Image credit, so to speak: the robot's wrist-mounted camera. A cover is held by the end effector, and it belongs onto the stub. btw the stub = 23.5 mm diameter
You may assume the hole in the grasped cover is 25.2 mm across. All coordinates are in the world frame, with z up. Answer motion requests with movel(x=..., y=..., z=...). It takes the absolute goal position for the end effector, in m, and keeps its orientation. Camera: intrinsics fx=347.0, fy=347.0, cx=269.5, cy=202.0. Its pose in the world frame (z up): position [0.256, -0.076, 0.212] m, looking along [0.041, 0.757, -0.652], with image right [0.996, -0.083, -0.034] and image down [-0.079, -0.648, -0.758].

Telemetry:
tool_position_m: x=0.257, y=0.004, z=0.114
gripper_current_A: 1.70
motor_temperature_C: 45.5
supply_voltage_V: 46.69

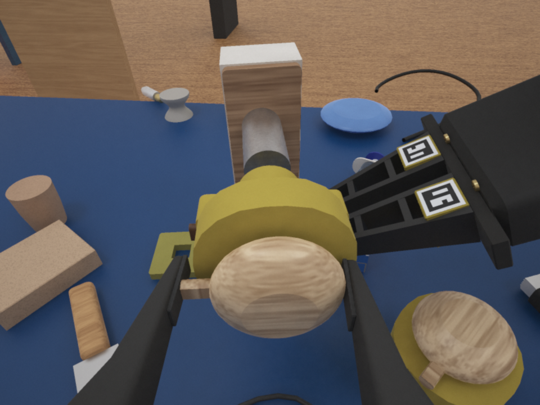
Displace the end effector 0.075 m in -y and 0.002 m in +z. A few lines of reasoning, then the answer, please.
Now at x=0.257, y=0.004, z=0.114
Move by x=0.000, y=-0.075, z=0.002
x: 0.257 + 0.000 = 0.257
y: 0.004 - 0.075 = -0.071
z: 0.114 + 0.002 = 0.116
Answer: movel(x=0.257, y=-0.071, z=0.116)
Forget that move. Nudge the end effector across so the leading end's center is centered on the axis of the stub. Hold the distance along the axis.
movel(x=0.258, y=0.004, z=0.113)
